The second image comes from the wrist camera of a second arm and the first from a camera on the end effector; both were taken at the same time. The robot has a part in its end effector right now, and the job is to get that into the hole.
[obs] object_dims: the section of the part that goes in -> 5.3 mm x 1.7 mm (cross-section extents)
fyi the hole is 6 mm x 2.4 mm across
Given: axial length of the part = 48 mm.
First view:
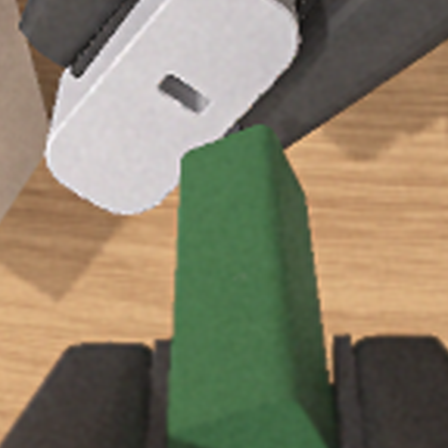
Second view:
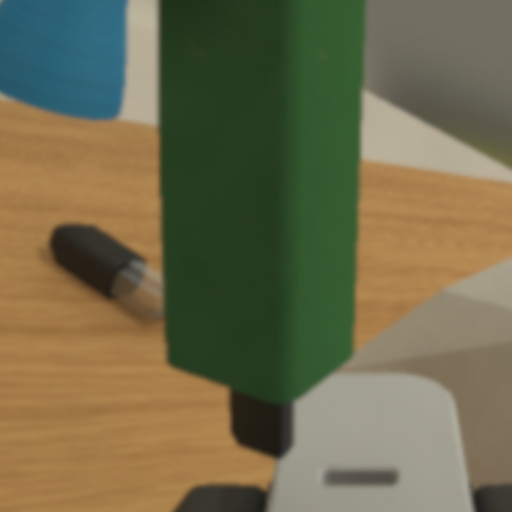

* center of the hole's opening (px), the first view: (184, 95)
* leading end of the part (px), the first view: (242, 140)
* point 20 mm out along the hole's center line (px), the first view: (182, 203)
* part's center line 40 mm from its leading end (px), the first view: (253, 393)
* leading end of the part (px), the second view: (262, 449)
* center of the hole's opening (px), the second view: (358, 476)
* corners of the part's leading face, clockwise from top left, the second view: (235, 444), (245, 437), (288, 453), (279, 461)
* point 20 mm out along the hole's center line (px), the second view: (357, 244)
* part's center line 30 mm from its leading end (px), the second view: (261, 72)
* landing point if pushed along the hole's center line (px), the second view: (263, 478)
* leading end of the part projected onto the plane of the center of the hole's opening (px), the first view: (241, 126)

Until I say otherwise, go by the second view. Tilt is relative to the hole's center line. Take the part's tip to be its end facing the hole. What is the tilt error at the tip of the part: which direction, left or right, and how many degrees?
Left, 2°

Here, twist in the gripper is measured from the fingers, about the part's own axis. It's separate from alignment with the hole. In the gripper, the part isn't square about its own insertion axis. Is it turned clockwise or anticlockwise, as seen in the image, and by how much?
anticlockwise, 22°

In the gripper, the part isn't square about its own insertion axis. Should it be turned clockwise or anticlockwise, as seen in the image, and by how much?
clockwise, 22°

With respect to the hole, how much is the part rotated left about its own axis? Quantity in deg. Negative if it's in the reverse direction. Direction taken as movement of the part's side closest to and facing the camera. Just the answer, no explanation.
28

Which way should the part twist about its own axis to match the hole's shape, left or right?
right

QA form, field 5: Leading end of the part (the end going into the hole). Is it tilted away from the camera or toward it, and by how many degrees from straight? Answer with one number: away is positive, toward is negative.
2°

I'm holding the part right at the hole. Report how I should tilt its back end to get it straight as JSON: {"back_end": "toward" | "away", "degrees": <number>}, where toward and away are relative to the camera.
{"back_end": "away", "degrees": 2}
